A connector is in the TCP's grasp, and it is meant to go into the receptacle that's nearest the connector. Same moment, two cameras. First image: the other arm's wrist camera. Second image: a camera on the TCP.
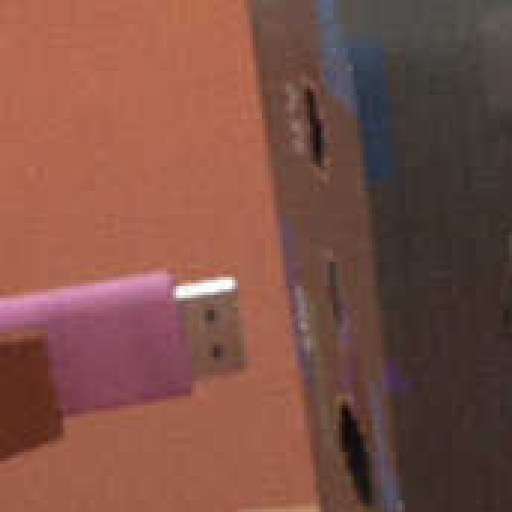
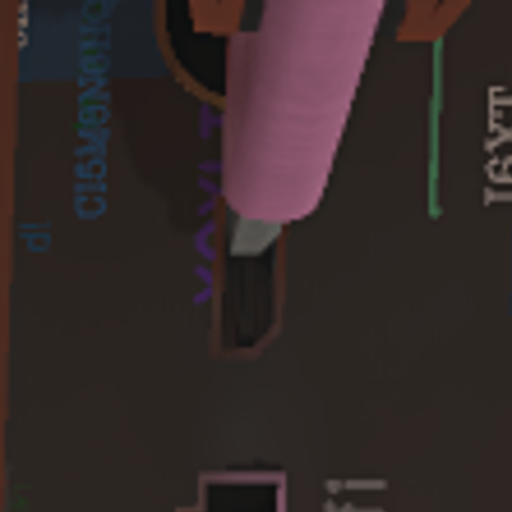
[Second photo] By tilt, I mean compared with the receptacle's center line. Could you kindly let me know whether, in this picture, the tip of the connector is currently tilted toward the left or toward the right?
The tip is tilted toward the left.
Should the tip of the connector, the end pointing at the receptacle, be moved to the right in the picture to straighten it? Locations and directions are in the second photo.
Yes
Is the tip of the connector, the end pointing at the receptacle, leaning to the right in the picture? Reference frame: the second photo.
No
